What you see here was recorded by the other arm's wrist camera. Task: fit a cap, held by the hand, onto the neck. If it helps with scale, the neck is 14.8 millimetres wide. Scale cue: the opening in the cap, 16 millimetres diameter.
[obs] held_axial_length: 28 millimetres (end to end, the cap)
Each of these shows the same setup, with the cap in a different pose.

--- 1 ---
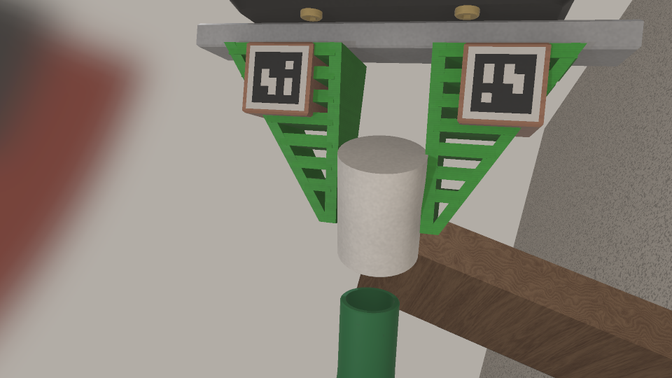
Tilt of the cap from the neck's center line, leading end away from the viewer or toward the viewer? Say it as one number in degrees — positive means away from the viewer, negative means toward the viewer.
16

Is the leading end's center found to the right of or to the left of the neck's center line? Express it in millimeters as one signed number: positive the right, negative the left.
1.2

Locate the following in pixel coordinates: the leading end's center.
(377, 251)

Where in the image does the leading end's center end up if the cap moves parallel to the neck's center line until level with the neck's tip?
(375, 290)

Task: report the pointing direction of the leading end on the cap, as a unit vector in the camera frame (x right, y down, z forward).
[0.00, 0.87, 0.49]

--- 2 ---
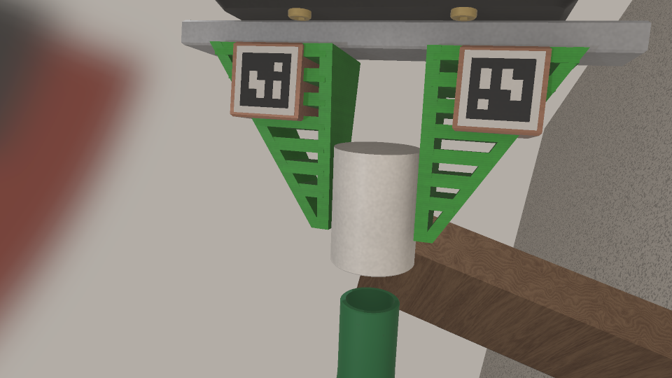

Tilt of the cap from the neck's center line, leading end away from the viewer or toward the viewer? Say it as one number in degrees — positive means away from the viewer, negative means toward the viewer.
0

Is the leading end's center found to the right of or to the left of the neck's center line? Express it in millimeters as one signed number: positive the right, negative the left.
0.0

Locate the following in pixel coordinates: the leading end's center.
(372, 260)

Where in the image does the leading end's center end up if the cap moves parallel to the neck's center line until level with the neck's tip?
(369, 299)

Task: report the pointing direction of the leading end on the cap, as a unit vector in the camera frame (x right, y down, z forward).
[-0.03, 0.97, 0.23]

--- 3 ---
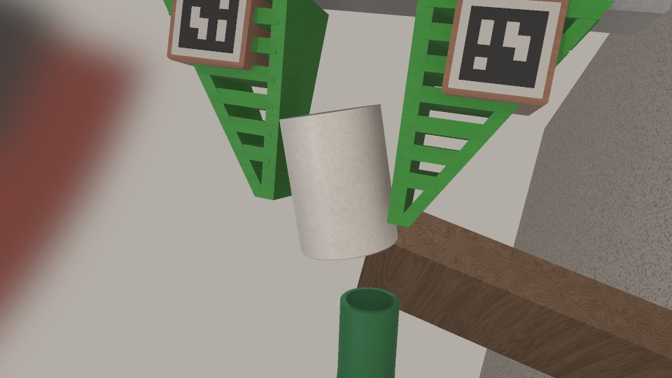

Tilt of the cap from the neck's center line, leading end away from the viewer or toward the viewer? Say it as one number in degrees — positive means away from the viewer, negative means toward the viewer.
-3

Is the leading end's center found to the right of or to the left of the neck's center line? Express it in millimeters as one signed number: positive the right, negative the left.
-5.3

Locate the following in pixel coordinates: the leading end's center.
(349, 244)

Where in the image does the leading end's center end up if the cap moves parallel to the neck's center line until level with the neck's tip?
(345, 329)

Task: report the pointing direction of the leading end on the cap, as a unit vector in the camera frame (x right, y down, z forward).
[0.15, 0.97, 0.17]

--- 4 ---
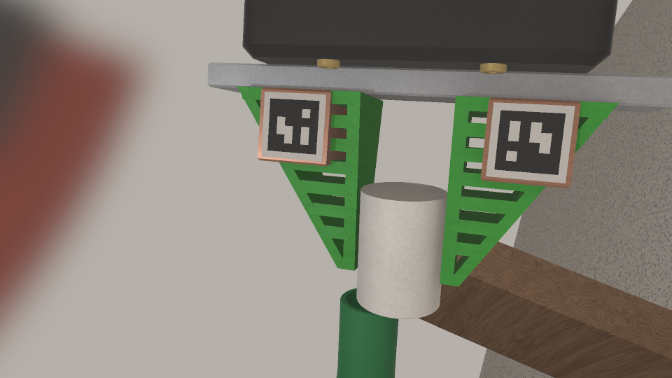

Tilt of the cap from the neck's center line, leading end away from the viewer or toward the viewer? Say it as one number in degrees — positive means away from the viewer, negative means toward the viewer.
0

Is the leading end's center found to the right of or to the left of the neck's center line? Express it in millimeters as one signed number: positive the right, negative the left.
6.8

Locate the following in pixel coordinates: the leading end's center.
(397, 299)

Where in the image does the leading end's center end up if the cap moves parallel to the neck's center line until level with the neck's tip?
(397, 301)

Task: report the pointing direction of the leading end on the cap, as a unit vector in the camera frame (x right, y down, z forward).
[-0.02, 0.98, 0.22]
